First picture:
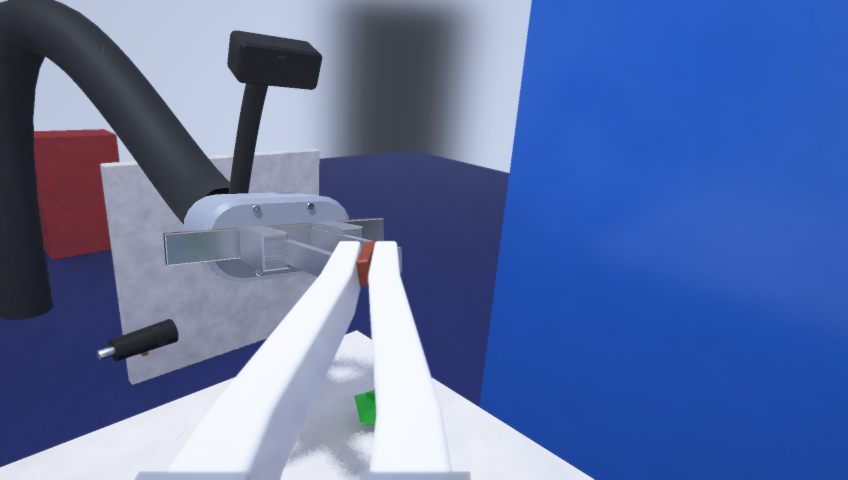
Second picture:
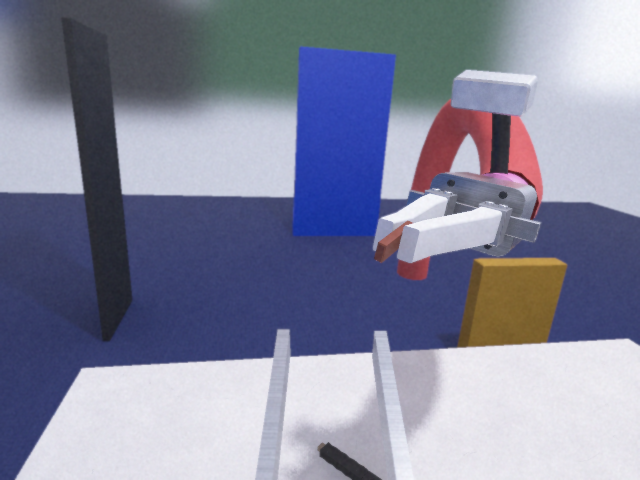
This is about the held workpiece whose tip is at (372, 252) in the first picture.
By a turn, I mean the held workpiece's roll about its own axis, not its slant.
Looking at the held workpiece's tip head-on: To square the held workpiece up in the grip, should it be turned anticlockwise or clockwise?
Anticlockwise
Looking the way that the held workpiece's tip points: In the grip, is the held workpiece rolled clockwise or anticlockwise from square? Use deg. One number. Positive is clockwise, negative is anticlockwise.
-7
